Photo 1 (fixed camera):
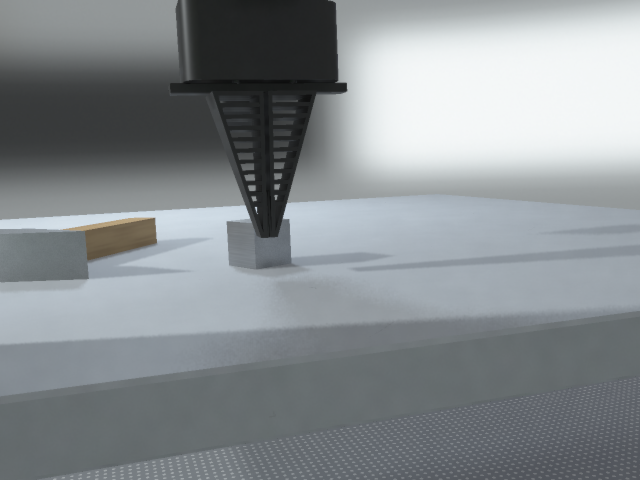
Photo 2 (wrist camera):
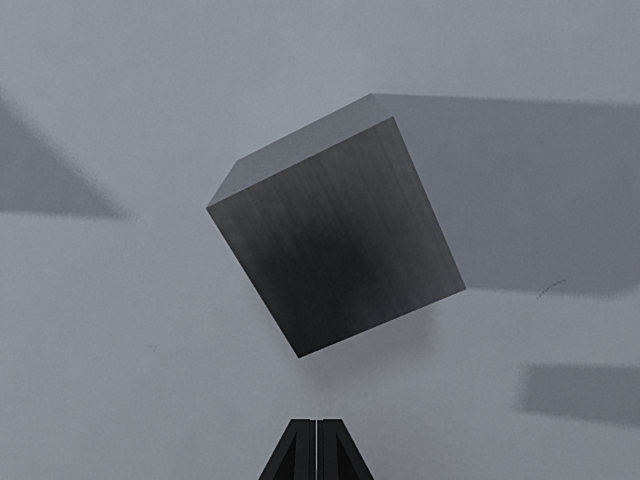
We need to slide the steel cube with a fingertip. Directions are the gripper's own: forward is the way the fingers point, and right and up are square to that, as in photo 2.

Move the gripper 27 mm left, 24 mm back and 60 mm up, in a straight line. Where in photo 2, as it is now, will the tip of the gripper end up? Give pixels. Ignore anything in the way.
(89, 216)

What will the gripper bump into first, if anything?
Nothing

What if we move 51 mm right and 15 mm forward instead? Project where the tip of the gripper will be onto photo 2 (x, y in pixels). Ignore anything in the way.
(528, 398)

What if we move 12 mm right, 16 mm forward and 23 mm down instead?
(361, 467)

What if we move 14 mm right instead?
(380, 446)
